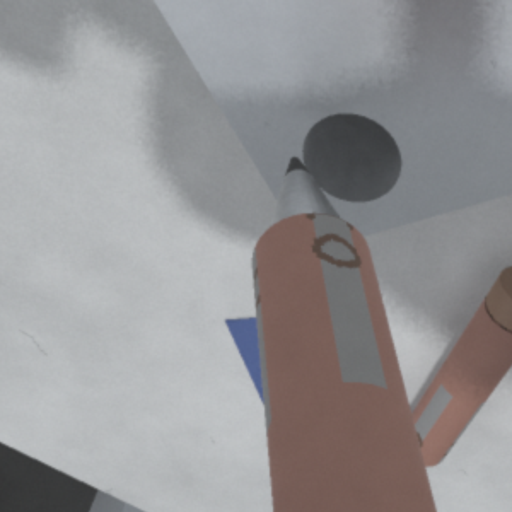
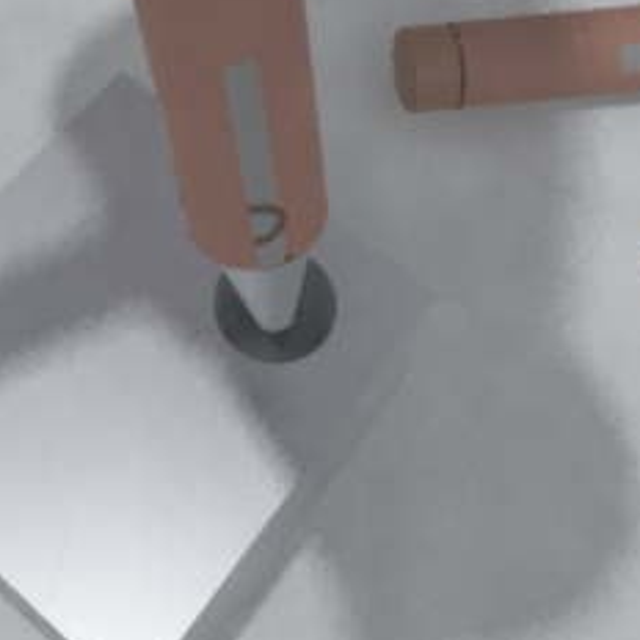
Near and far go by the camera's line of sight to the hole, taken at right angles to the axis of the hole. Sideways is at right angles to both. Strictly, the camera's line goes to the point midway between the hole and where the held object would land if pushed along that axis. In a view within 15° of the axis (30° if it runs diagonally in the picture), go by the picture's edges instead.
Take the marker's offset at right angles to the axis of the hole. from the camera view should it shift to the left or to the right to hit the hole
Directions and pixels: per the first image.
to the right
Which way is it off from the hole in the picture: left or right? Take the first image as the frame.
Left
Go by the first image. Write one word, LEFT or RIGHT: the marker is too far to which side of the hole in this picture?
LEFT
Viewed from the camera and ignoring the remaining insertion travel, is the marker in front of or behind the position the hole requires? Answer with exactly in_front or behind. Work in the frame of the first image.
in_front
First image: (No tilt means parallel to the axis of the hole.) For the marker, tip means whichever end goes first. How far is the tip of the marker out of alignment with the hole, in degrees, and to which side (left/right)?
13.3 degrees, left
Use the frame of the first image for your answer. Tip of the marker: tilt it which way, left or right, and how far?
13.3° to the right
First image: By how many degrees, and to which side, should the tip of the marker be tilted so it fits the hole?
13.3° to the right
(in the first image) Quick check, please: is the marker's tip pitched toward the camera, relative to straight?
No
